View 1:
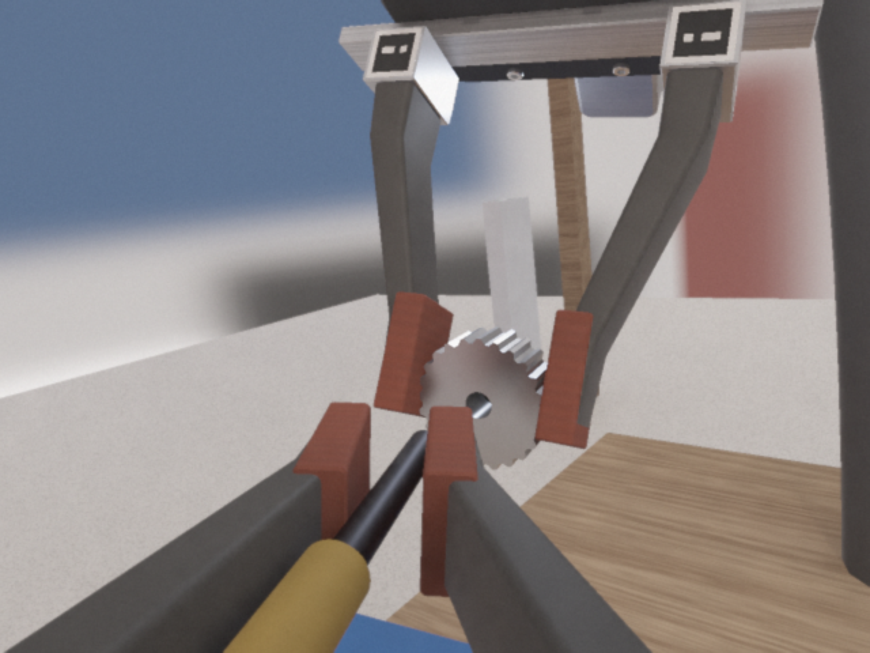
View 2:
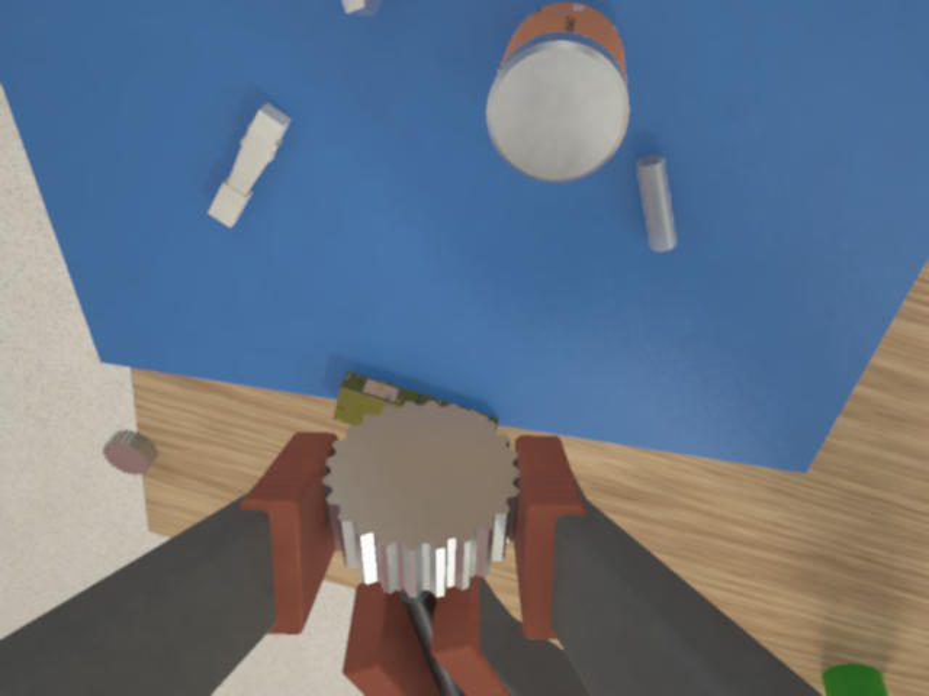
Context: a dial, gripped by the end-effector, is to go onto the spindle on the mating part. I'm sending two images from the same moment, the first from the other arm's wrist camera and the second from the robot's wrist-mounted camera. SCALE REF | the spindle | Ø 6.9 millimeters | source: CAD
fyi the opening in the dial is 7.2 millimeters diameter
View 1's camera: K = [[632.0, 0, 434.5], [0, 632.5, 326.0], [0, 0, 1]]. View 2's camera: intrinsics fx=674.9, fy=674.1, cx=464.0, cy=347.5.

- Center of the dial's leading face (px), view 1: (478, 405)
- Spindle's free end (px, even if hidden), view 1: (426, 441)
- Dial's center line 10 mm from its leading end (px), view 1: (492, 393)
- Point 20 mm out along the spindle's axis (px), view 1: (446, 412)
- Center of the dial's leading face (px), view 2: (423, 514)
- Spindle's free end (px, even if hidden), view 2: (413, 584)
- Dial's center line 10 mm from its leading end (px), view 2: (423, 479)
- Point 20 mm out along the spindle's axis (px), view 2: (391, 524)
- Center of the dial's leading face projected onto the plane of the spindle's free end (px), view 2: (447, 587)
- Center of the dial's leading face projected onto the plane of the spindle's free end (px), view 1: (458, 439)
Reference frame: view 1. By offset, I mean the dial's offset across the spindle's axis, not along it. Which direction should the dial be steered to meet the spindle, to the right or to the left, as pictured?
It should be steered to the left.
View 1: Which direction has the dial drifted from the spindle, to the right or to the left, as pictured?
It has drifted to the right.
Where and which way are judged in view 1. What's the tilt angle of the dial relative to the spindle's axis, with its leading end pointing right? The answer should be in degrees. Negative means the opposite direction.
-12
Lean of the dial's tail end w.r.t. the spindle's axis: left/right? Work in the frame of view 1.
Right
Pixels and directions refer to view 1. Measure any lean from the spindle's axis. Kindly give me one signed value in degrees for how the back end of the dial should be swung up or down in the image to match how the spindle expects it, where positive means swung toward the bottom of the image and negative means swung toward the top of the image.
+2°
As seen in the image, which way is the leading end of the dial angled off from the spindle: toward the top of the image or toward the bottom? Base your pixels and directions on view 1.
bottom
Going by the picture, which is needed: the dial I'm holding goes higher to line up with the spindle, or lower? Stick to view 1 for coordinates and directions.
lower
